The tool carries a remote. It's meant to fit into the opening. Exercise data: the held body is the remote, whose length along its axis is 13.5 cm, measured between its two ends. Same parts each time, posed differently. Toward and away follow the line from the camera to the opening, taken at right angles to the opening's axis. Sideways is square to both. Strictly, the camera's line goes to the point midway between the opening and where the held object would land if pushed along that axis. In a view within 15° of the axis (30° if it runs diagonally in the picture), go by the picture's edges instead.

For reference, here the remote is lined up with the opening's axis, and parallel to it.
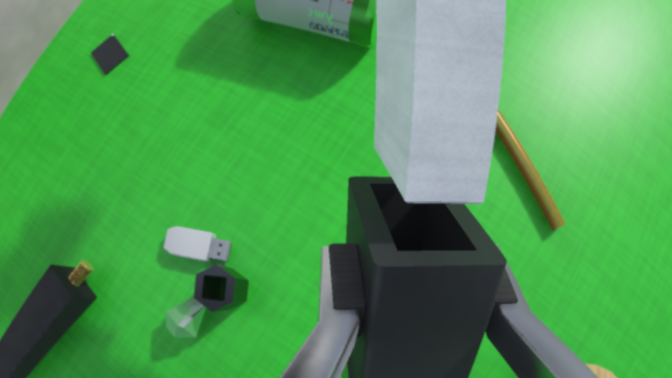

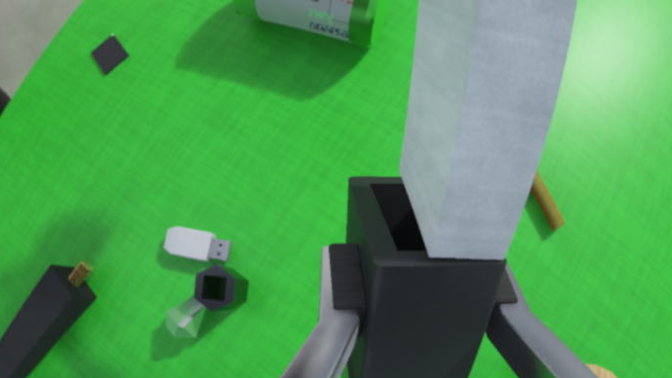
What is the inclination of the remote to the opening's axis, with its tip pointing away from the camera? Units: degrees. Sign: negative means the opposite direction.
7.2
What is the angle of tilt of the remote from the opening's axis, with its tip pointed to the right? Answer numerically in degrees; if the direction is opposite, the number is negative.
-4.4
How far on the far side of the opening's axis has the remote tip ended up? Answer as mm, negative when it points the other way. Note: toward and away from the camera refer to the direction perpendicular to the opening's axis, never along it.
-3.6
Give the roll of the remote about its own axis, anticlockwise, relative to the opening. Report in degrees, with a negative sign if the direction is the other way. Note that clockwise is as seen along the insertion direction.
-1.7

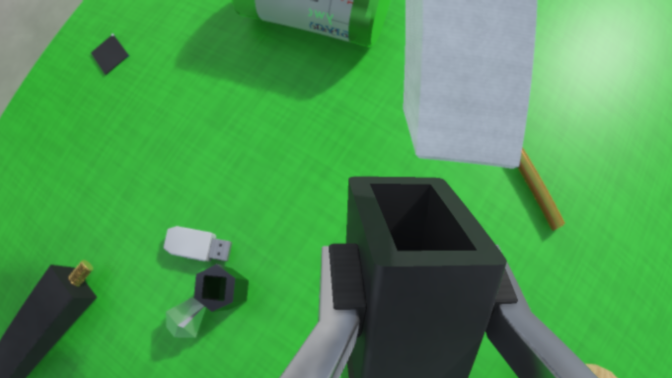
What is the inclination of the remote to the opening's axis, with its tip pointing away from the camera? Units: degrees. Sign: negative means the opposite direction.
0.0
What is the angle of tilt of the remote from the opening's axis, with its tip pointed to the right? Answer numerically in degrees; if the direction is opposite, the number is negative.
0.1
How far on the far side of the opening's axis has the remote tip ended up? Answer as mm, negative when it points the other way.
-15.2
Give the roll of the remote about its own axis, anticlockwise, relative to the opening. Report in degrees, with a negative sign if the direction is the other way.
-10.7

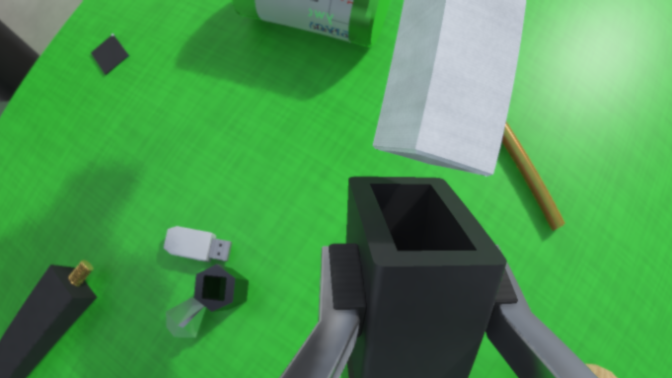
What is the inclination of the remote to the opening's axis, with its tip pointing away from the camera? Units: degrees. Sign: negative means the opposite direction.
-20.1
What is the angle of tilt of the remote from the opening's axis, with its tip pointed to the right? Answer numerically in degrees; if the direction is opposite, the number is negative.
-8.3
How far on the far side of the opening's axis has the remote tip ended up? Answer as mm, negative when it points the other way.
-2.9
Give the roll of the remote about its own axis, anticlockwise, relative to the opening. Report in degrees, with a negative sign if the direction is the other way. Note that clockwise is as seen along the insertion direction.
0.5
